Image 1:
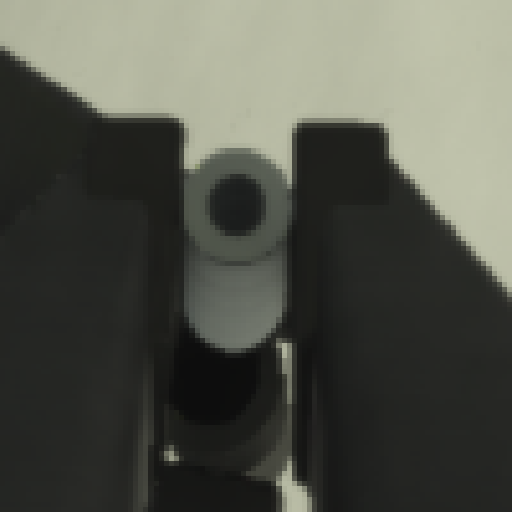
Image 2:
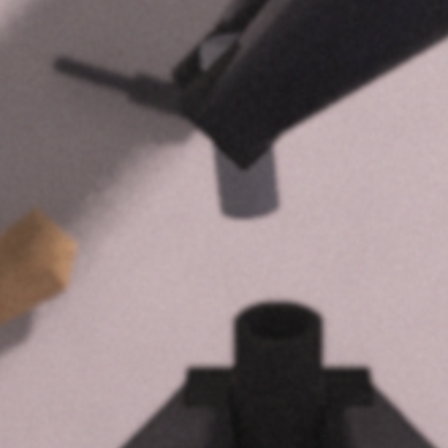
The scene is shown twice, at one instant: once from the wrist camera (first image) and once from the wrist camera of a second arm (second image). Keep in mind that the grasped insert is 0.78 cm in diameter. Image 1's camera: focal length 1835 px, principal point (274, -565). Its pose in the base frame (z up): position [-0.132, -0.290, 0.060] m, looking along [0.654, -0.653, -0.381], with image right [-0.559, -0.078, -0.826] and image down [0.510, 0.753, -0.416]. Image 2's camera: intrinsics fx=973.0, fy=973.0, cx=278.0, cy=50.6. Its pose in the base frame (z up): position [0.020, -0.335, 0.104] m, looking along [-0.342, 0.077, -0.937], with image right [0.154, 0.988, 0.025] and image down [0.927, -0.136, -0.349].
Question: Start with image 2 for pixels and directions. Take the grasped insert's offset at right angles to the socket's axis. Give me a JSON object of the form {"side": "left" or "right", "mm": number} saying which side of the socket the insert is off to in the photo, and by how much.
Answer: {"side": "left", "mm": 3.6}

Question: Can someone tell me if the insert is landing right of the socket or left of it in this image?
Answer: It's landing left of it.

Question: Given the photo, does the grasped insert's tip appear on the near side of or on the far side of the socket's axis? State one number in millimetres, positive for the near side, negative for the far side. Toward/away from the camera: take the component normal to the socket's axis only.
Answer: -2.0

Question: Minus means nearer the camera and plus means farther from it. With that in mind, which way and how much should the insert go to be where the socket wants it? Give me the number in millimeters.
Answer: -2.0 mm

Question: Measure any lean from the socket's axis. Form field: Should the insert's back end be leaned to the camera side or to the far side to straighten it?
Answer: The back end should be leaned 2° to the camera side.

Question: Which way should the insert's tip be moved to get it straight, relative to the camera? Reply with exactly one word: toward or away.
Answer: away

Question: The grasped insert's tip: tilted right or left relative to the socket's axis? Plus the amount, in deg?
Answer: Right, 6 degrees
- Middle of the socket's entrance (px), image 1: (210, 370)
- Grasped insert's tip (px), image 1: (234, 295)
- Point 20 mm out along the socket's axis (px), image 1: (195, 330)
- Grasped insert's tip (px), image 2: (250, 207)
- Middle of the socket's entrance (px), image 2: (278, 322)
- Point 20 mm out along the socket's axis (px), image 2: (278, 178)
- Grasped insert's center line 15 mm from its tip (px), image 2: (237, 94)
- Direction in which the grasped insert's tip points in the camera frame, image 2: [0.10, 0.97, 0.21]
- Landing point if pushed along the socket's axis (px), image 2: (250, 314)
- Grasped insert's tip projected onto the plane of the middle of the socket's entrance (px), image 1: (242, 328)

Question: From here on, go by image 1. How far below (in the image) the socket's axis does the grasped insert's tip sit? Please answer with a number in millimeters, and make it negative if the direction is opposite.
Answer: -3.2

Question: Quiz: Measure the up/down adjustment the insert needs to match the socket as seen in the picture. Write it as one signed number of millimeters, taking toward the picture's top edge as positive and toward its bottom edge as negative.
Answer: -3.2 mm

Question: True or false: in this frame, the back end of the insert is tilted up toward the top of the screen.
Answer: True

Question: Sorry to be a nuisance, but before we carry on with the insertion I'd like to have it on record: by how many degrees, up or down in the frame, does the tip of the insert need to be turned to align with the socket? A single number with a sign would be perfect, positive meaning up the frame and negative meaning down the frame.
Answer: +5°
